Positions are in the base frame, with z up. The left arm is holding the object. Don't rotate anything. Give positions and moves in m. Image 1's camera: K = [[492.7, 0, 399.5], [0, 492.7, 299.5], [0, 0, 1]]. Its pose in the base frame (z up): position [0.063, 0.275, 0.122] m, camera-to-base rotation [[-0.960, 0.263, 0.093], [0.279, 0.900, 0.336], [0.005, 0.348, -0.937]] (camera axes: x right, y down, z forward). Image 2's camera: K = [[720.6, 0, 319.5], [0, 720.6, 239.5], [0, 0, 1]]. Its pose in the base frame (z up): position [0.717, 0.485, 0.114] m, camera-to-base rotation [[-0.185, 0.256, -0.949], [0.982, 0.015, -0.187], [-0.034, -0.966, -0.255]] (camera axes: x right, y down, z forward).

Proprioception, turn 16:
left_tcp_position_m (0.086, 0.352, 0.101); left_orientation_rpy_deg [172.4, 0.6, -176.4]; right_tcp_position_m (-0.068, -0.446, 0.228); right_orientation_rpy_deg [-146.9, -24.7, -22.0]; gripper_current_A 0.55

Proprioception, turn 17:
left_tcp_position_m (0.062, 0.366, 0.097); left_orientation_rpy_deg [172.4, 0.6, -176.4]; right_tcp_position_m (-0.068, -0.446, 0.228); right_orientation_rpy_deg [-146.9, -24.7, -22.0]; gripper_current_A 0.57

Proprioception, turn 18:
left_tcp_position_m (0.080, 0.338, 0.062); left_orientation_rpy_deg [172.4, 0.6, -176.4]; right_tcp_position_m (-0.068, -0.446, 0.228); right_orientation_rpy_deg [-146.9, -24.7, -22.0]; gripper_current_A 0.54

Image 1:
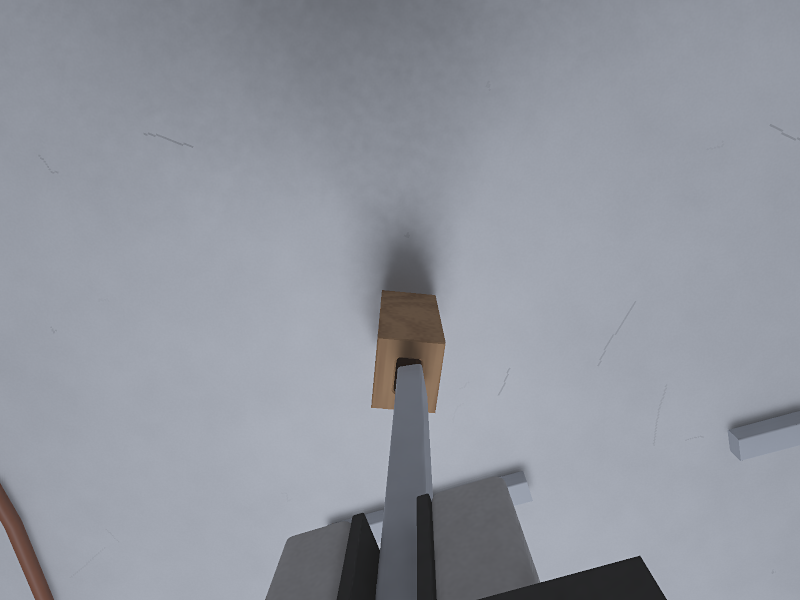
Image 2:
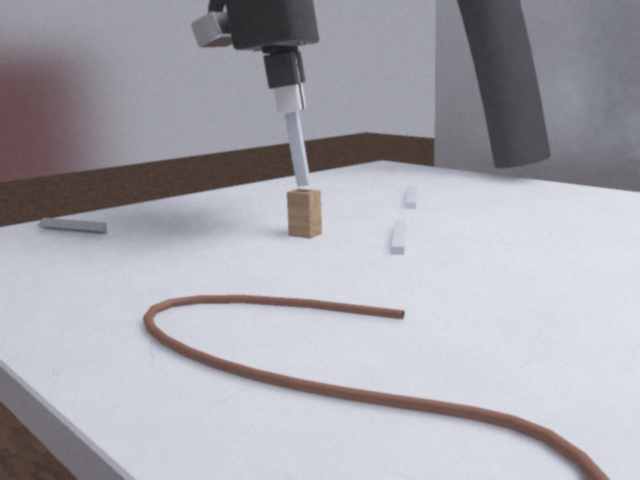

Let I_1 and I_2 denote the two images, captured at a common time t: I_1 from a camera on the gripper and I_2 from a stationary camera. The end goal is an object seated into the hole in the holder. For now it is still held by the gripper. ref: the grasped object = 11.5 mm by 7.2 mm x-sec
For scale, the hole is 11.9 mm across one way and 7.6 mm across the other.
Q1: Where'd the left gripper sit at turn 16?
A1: (0.086, 0.352, 0.101)
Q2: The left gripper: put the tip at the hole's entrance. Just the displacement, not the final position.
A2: (0.001, 0.000, -0.005)
